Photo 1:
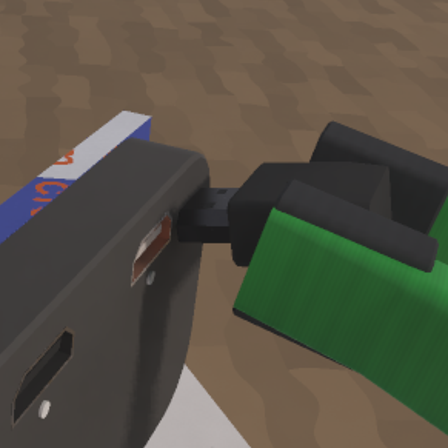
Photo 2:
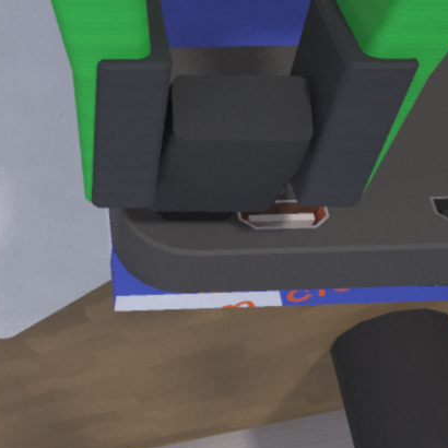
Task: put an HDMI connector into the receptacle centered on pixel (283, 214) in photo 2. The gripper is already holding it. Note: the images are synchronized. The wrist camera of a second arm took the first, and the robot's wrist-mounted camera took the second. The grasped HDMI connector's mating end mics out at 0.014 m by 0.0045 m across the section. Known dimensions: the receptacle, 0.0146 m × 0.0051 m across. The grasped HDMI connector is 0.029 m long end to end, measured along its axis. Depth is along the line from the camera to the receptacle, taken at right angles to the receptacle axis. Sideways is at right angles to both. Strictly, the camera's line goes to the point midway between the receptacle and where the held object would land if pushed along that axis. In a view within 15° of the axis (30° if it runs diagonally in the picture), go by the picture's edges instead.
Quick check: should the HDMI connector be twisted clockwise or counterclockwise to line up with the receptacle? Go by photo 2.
counterclockwise

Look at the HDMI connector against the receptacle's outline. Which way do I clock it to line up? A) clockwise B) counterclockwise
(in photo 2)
B

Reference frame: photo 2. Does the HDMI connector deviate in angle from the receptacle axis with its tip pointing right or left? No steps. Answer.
Left

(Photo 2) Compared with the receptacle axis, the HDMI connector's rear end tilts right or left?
Right

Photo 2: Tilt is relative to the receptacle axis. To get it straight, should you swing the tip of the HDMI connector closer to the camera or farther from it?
closer

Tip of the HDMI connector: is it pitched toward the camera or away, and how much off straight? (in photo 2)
Away, 13.0°

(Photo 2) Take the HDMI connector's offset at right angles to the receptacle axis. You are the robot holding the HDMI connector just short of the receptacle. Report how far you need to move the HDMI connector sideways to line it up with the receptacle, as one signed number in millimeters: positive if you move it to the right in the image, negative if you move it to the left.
+14 mm
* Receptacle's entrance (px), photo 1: [152, 244]
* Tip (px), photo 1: [191, 211]
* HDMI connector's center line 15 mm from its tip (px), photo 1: [286, 212]
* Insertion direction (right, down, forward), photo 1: [-0.91, -0.23, 0.34]
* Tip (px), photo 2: [194, 208]
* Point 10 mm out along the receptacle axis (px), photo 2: [302, 172]
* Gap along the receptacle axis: 1 mm
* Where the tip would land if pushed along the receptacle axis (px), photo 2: [193, 211]
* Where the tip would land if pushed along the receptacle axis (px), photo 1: [187, 210]
